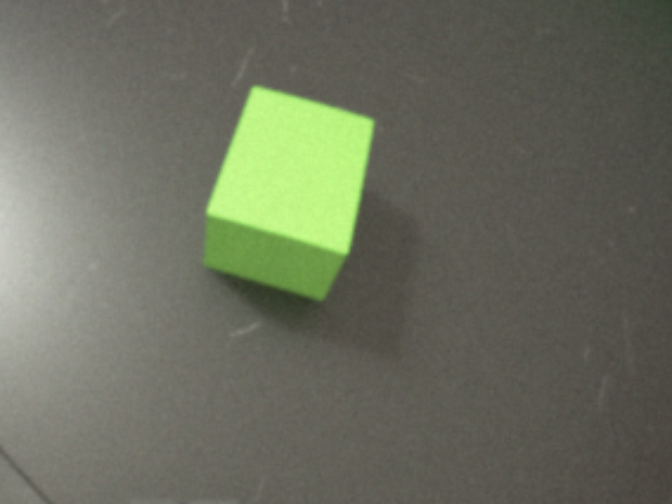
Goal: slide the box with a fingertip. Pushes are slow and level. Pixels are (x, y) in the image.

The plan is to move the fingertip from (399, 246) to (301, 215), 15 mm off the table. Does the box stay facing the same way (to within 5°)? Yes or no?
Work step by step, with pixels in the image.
In the image, it goes mostly left.
The center of mass is at (289, 191). Projected to the push's height, it's at (287, 197).
The push's line passes below the center of mass.
Pushing left, below the center of mass, turns it clockwise.
Answer: No
